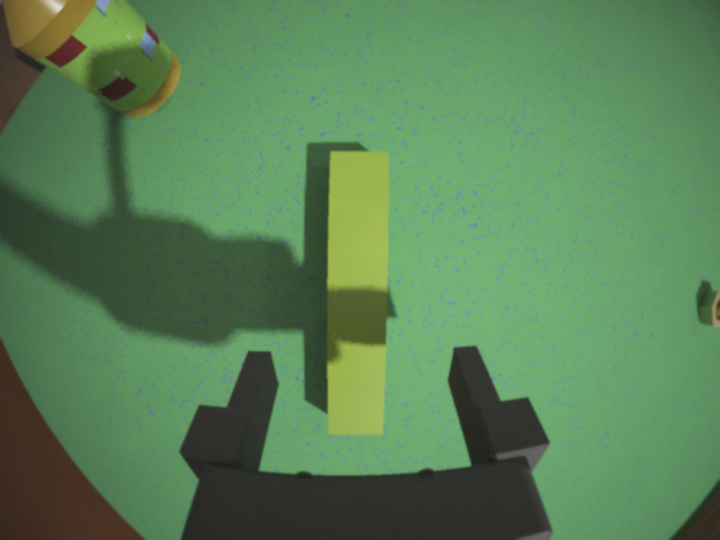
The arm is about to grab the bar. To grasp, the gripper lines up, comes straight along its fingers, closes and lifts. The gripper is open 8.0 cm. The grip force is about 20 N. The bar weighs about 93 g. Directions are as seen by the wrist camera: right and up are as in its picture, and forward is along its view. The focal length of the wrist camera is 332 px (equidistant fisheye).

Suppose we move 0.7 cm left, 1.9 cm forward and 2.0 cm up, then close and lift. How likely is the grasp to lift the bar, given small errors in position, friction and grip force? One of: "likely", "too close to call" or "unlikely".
too close to call
